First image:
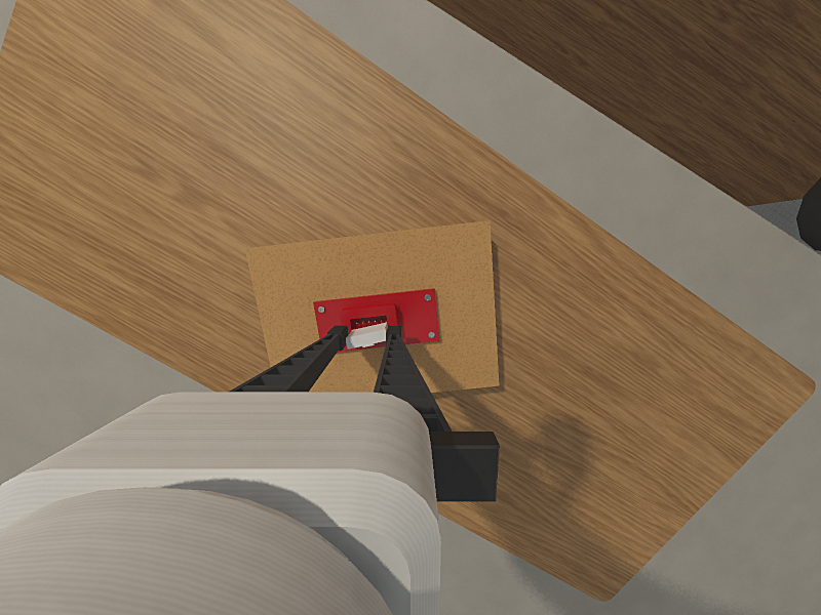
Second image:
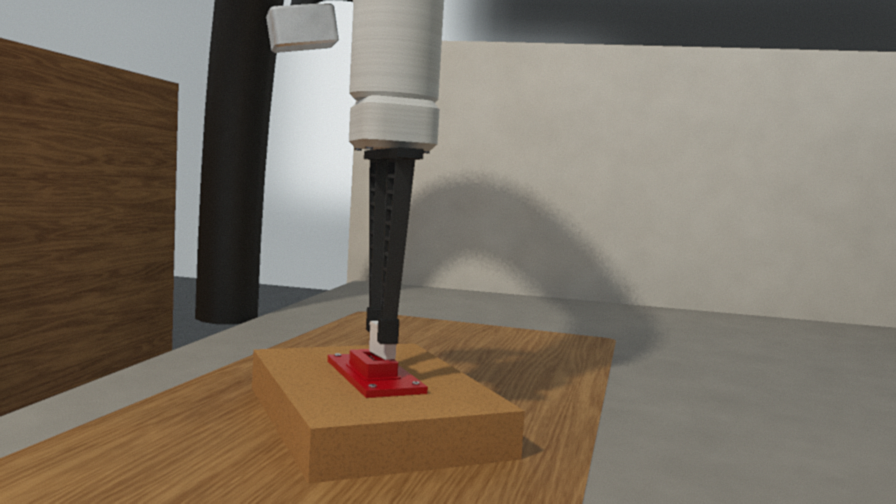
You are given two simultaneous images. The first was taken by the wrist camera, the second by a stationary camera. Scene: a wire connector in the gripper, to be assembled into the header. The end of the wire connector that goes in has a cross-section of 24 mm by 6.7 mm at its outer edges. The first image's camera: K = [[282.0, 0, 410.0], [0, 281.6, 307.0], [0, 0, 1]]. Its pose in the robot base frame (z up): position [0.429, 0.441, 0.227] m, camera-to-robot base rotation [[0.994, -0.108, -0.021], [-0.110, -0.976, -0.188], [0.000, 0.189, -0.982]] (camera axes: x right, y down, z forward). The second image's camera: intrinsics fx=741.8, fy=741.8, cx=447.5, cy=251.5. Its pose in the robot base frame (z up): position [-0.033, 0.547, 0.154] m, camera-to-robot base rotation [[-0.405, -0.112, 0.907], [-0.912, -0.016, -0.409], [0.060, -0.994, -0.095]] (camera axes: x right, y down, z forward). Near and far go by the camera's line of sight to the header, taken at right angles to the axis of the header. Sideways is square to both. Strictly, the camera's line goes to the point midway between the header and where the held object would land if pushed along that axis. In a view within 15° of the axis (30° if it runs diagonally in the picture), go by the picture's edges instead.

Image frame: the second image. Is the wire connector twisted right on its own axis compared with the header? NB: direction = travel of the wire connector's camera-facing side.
Yes

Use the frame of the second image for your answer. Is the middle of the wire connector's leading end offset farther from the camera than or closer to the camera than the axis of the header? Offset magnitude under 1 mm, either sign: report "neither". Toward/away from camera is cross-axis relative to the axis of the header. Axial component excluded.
Farther

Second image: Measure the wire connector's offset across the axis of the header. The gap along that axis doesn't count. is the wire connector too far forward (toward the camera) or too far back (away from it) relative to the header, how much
too far back, 2.4 mm

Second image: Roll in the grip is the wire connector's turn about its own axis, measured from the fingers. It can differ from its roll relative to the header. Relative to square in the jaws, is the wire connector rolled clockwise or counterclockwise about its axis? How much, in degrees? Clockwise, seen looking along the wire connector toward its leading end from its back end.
Counterclockwise, 13°
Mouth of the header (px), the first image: (368, 322)
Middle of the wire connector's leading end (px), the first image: (370, 330)
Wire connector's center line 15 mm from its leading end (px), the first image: (367, 337)
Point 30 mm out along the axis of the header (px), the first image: (361, 335)
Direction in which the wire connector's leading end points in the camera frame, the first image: [0.00, -0.19, 0.98]
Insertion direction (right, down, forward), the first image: [0.00, -0.19, 0.98]
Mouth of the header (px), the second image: (373, 356)
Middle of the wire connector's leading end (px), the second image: (382, 355)
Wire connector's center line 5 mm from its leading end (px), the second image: (382, 347)
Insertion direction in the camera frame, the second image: [-0.06, 0.99, 0.10]
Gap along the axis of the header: 0.1 mm
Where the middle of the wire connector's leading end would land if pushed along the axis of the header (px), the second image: (382, 355)
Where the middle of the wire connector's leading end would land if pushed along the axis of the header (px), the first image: (370, 330)

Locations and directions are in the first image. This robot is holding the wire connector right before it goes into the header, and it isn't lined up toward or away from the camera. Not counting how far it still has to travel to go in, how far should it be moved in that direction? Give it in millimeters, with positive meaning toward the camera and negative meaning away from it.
+4.4 mm
